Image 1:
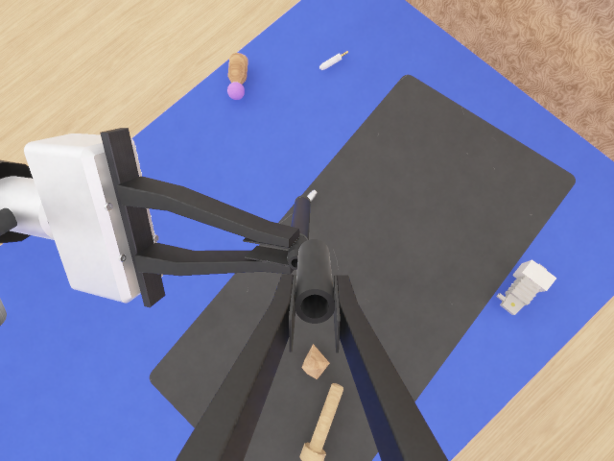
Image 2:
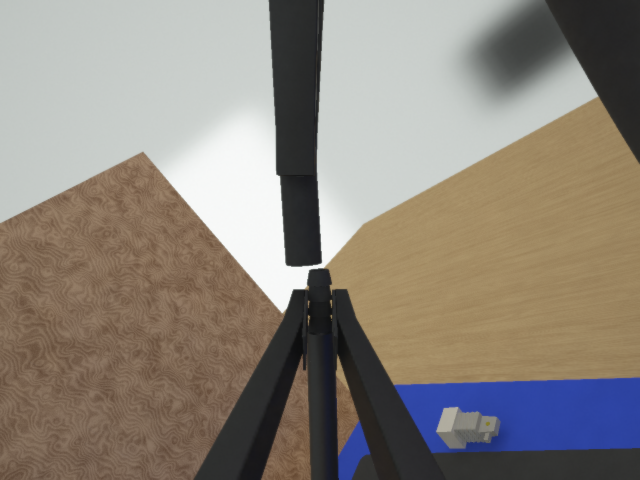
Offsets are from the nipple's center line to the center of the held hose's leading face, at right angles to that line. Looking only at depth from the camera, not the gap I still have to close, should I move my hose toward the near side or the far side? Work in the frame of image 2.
Toward the near side.
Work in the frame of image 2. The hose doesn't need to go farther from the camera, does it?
No, it doesn't.
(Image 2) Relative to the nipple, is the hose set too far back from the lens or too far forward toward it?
Too far back from the lens, 9 mm.
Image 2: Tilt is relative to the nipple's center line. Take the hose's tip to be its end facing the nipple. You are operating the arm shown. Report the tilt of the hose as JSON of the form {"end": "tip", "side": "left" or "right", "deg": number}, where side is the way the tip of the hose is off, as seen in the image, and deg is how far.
{"end": "tip", "side": "right", "deg": 2}
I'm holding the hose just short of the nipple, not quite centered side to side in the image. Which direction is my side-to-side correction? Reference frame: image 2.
Rightward.
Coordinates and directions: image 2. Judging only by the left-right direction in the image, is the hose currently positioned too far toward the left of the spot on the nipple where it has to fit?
Yes
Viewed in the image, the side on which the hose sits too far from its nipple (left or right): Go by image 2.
Left
